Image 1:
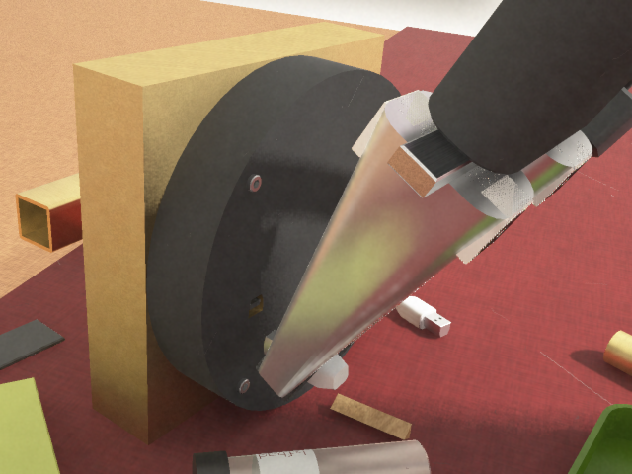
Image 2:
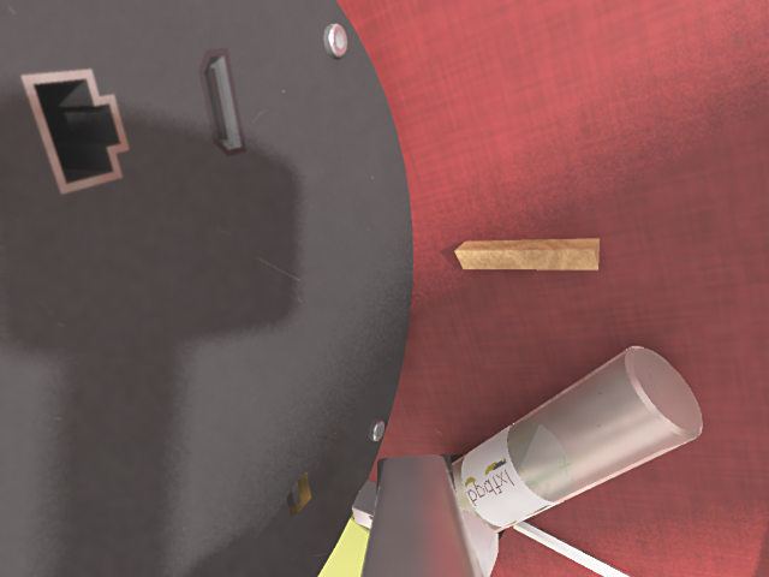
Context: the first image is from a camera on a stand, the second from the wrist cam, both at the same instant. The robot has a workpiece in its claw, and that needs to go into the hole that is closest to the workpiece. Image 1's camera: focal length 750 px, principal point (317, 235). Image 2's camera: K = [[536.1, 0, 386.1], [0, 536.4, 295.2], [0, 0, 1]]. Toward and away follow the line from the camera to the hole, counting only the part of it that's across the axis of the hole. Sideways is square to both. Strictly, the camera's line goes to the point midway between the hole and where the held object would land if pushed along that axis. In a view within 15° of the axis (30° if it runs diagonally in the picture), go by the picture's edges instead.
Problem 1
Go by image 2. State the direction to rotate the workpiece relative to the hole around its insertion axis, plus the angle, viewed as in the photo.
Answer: clockwise, 7°
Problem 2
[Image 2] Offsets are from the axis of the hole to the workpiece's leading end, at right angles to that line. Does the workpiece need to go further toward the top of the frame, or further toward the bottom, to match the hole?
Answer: Further toward the bottom
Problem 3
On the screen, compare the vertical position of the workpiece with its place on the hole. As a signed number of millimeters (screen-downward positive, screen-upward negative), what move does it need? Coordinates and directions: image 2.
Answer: +3.7 mm
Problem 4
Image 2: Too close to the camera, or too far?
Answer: Too far.
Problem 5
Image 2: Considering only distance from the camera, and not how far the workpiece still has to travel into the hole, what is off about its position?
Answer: It is too far from the camera
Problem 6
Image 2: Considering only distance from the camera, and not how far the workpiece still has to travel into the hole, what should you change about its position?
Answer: Move it closer to the camera
